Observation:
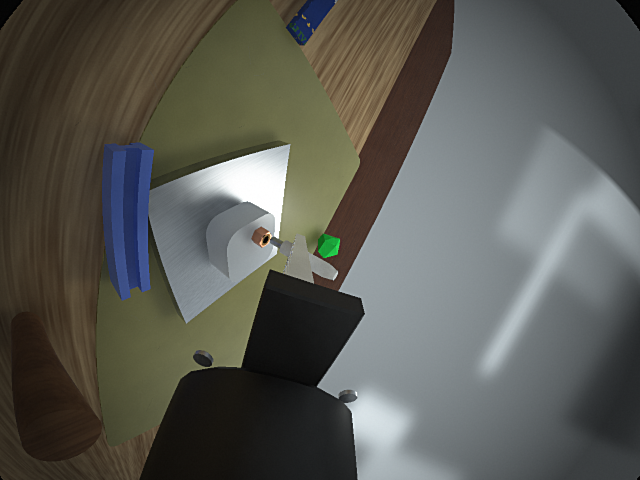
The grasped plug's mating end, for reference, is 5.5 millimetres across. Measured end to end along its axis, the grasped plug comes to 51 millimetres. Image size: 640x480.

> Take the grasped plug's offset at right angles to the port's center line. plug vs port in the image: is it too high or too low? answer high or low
high
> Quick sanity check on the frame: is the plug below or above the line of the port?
Above
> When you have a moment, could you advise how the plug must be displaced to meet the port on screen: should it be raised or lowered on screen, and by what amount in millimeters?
Lowered, 2 mm
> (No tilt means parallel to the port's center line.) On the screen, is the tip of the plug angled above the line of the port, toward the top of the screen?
No
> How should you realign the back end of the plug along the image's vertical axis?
Tilt it down
